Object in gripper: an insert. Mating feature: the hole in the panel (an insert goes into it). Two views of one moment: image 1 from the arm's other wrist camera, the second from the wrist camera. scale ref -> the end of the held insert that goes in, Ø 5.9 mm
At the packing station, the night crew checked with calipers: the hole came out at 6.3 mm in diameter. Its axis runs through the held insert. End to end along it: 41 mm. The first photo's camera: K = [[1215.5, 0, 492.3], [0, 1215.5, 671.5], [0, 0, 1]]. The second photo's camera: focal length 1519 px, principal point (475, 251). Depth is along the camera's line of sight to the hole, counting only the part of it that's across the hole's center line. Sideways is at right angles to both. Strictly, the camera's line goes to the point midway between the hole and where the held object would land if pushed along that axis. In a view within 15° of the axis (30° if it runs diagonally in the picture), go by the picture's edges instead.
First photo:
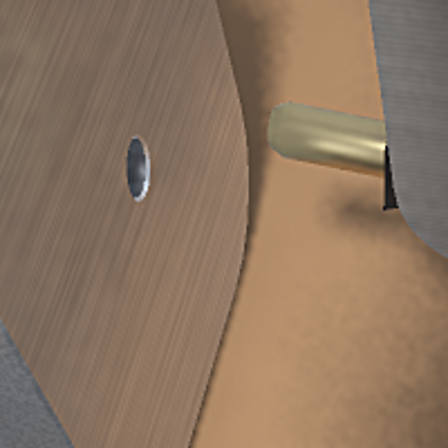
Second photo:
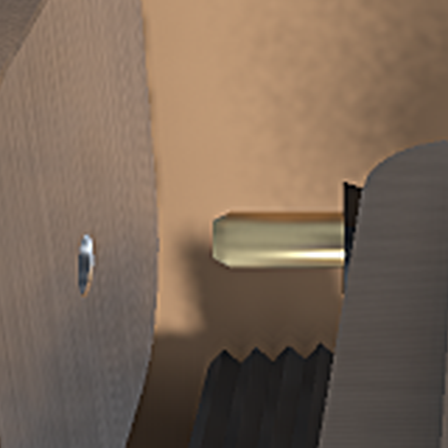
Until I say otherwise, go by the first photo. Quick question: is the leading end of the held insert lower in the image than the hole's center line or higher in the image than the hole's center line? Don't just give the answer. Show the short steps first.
Leading end at (272, 126), hole at (138, 168)
Gap along the axis ≈ 14.5 mm
Pushed straight in, it lands at (146, 111)
Its miss has a component of 57.6 px up in the image
Scale that way ≈ 9.69 px/mm
Offset = 57.6 / 9.69 = 5.9 mm
Answer: higher
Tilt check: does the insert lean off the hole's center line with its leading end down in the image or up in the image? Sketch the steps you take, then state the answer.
Leading end at (272, 126)
10 mm back along its center line: (360, 144)
If it were straight, that would be at (360, 137)
The difference has a component of 7.3 px down in the image
At about 9.79 px/mm, that's 7.3 / 9.79 = 0.7 mm
Its back end leans asin(0.7 / 10) = 4° that way, so its leading end points up in the image
Answer: up
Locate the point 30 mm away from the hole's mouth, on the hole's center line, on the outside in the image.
(401, 200)
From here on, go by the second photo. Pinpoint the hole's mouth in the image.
(85, 265)
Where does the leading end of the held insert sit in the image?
(213, 239)
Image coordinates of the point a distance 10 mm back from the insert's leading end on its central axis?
(310, 239)
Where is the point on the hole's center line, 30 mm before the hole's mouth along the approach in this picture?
(363, 276)
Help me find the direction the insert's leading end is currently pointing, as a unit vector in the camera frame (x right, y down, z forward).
[-0.99, 0.00, -0.11]
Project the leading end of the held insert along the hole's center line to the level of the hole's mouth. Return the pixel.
(75, 233)
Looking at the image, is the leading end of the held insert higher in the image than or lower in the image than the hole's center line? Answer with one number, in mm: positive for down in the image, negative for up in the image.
-3.3
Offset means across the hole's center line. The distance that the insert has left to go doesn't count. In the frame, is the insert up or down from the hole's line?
It's up from the line in the frame.
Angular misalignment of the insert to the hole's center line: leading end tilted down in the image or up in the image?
down
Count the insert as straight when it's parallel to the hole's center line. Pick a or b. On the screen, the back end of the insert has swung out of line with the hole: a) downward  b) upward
b
